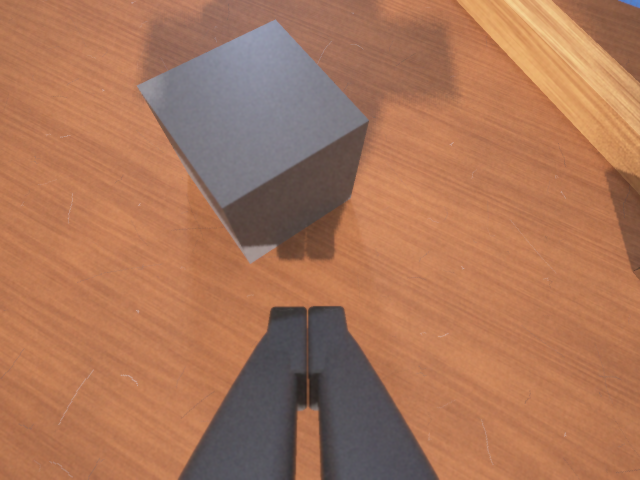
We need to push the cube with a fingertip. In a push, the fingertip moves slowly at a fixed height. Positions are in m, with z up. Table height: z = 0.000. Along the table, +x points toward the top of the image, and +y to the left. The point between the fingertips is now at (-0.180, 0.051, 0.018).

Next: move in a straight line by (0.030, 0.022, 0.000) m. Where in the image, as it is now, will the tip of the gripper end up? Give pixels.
(235, 220)

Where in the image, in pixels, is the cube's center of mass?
(261, 151)

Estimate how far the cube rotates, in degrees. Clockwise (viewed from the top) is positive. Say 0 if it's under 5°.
18

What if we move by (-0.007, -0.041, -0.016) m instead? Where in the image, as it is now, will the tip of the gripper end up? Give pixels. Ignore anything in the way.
(441, 355)

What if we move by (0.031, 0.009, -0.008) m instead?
(281, 227)
